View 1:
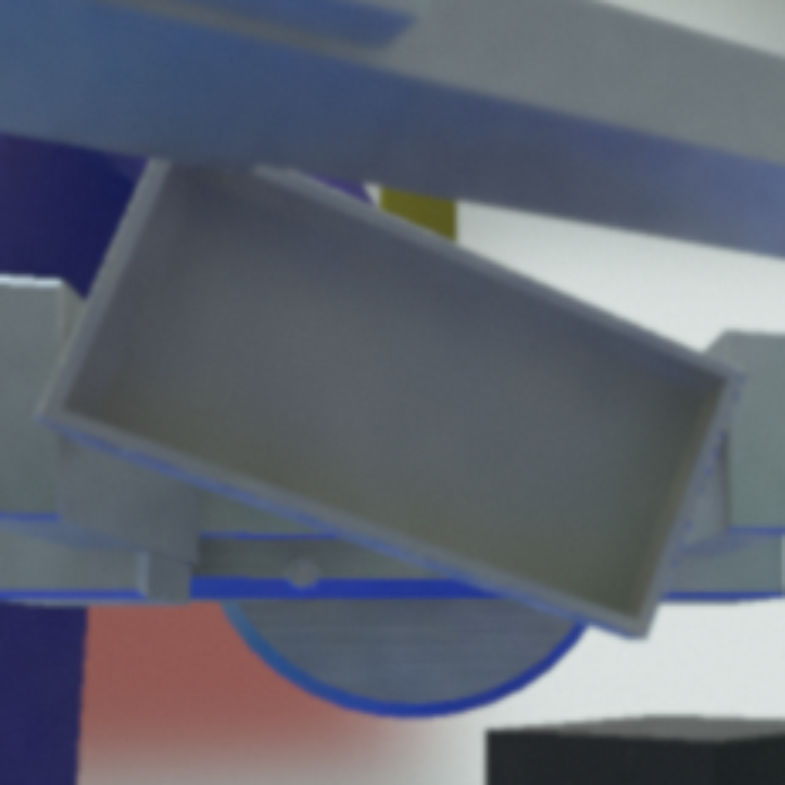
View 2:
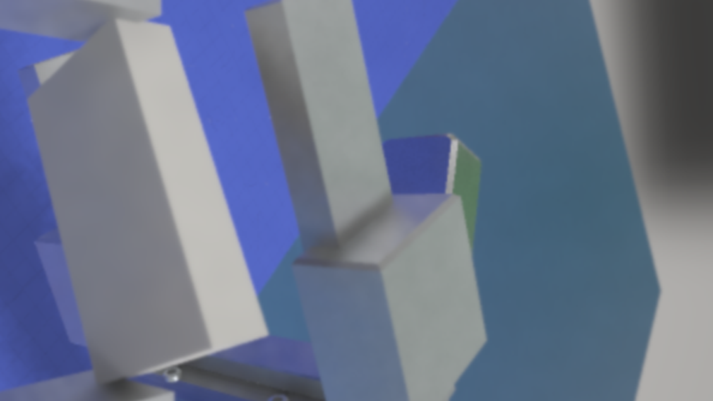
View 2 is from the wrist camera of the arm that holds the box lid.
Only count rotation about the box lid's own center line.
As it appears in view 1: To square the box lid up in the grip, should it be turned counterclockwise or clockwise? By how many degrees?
21° counterclockwise
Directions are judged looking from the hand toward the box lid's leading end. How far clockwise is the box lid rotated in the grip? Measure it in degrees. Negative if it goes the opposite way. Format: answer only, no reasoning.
-21
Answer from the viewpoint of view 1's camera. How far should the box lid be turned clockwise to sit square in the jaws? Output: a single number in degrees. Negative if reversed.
-21
